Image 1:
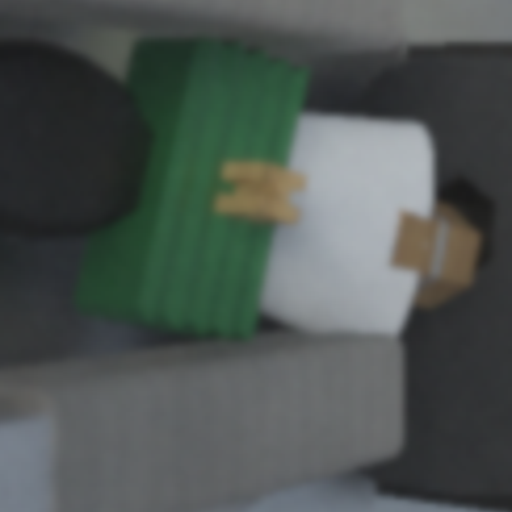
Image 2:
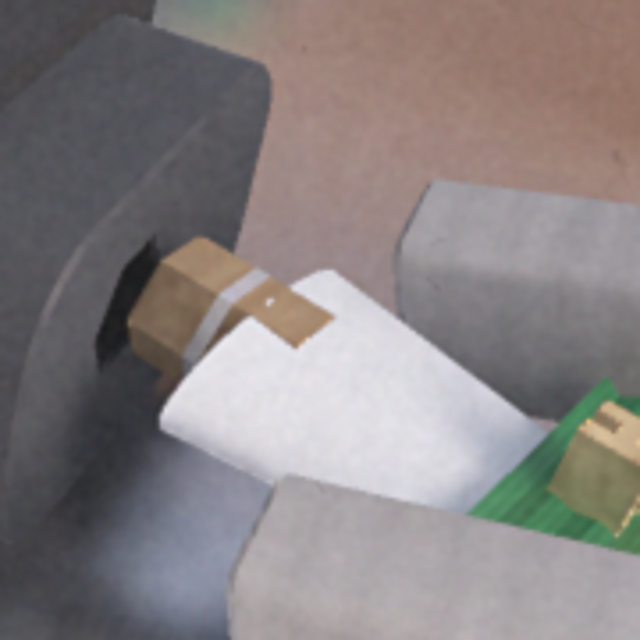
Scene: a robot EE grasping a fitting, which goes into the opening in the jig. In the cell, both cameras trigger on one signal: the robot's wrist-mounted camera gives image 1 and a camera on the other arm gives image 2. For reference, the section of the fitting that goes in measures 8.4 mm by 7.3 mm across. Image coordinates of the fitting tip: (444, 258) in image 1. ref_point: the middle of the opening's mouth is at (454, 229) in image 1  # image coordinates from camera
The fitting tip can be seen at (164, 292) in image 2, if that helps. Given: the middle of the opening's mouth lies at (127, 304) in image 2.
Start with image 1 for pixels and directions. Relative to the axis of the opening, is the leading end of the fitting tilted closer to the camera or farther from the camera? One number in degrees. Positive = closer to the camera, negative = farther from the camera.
4.6
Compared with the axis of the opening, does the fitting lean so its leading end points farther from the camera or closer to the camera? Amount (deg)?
Closer, 4.6 degrees
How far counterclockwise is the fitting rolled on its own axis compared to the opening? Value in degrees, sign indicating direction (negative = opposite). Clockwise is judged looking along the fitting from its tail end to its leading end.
-1.1
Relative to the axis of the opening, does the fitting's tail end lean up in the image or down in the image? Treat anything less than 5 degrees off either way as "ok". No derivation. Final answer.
Up
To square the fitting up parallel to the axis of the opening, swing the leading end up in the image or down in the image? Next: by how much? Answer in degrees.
Up, 8.9 degrees
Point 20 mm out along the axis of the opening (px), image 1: (274, 214)
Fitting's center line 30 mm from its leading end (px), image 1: (136, 170)
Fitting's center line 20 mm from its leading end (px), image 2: (492, 498)
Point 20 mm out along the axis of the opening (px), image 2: (484, 463)
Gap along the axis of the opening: 1 mm
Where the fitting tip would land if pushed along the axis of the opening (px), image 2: (144, 284)
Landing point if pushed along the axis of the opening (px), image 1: (454, 258)
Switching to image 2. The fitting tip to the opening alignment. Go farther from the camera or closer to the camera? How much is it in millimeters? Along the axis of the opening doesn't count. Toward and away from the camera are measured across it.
Closer, 2 mm
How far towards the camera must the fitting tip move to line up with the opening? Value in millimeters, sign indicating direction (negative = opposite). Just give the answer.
2
